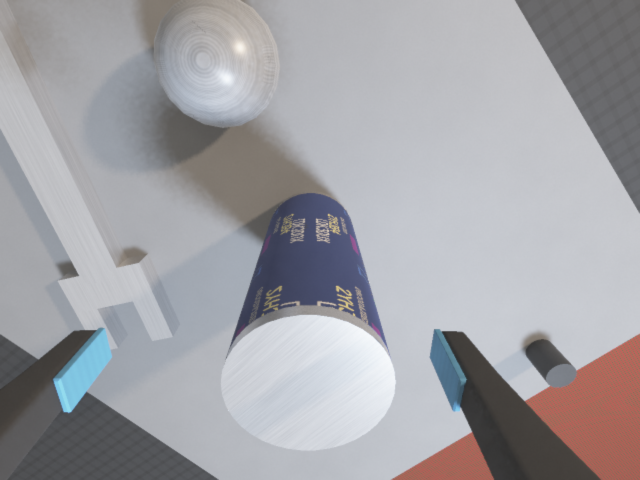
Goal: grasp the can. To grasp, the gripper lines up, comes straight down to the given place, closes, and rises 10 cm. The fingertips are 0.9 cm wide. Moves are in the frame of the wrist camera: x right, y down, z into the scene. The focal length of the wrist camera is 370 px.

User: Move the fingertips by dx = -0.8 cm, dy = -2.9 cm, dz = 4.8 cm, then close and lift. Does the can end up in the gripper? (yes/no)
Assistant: no

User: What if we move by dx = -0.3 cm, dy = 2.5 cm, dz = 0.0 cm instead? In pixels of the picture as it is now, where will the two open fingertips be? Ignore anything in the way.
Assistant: (98, 441) and (420, 440)

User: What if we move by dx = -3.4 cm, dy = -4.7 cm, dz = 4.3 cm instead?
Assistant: (84, 181) and (305, 184)
